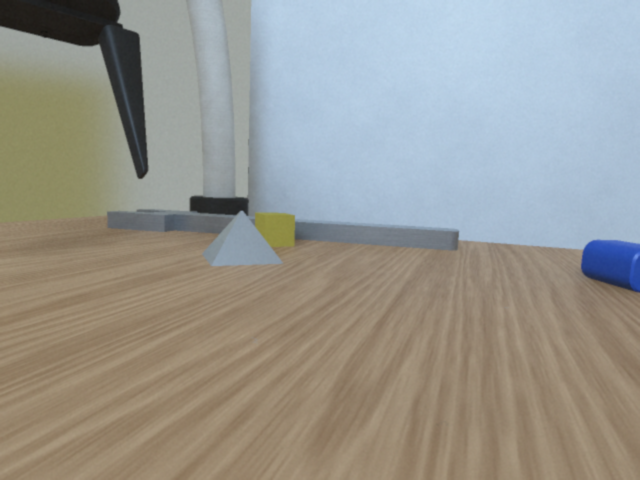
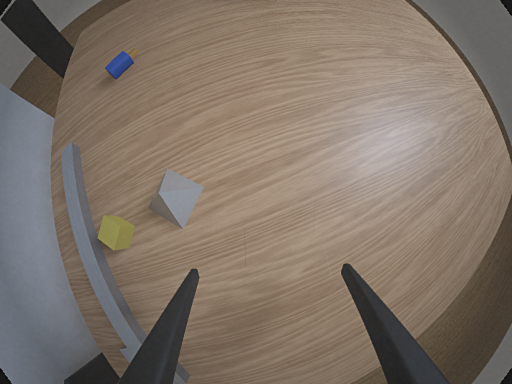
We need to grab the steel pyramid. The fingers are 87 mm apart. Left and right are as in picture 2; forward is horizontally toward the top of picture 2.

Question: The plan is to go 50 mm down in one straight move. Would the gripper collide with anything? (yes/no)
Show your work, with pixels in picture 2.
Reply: Path of the gripper's tip: (272, 274) to (266, 258)
Height above the table: 46 mm to -4 mm
After 44 mm, a finger hits the table at (319, 259).
Answer: yes
